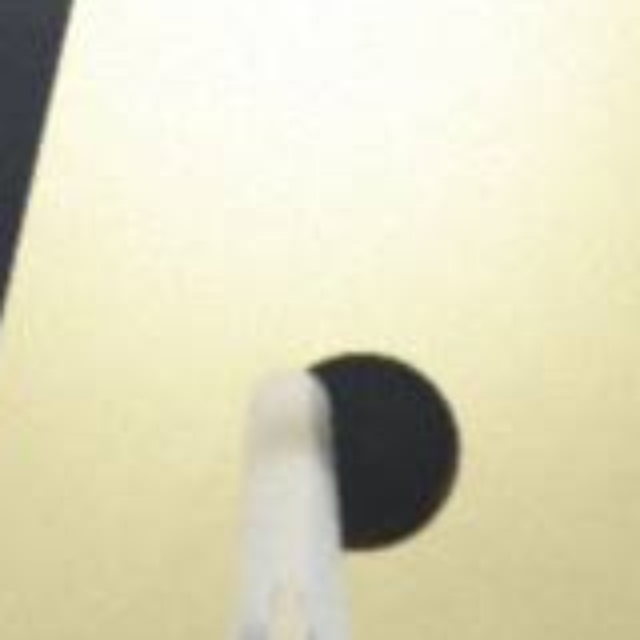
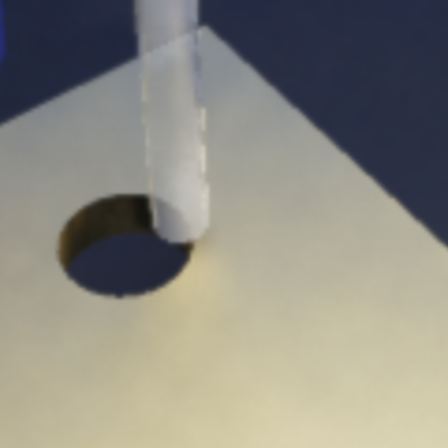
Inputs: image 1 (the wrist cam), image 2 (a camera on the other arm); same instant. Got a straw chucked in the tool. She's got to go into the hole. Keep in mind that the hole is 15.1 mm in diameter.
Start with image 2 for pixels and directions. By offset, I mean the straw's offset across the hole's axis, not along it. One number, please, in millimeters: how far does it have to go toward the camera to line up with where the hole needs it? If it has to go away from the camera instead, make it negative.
+1.5 mm
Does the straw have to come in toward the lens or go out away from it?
in
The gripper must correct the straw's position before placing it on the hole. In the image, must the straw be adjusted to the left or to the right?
To the left
